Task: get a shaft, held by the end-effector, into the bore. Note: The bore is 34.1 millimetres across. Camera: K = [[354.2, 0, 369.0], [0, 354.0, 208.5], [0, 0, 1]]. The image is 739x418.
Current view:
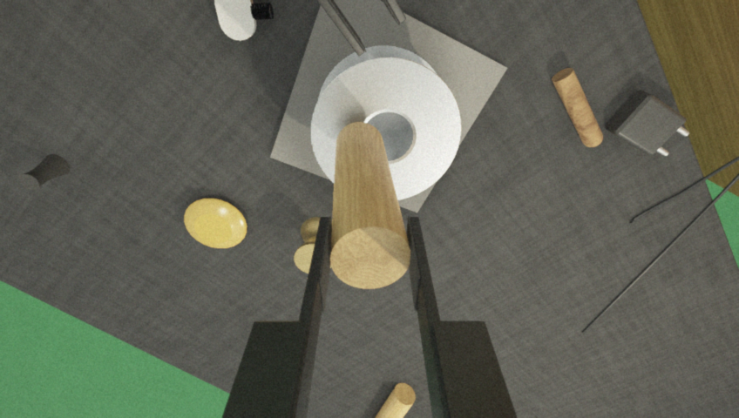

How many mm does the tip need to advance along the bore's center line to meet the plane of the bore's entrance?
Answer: 13.4 mm
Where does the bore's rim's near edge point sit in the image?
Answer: (385,112)
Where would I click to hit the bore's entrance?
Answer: (387,137)
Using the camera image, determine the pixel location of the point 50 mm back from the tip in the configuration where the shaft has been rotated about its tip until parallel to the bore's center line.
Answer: (360,183)
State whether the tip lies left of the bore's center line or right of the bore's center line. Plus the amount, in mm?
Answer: left, 18.2 mm
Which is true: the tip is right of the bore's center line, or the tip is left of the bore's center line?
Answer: left
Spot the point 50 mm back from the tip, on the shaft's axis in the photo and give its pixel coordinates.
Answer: (363,183)
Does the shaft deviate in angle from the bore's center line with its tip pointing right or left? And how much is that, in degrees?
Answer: left, 2°
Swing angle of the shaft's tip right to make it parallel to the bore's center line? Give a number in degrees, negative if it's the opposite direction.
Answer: +2
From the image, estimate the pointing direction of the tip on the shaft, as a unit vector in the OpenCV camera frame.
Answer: [-0.06, -0.54, 0.84]
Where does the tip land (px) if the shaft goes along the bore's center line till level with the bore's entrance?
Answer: (359,137)
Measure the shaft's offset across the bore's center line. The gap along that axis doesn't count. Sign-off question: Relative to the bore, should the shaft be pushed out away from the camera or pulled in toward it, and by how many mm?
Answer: Out away from the camera, 2.9 mm
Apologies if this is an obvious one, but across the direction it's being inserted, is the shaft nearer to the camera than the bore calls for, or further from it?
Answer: nearer
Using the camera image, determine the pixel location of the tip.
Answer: (359,144)
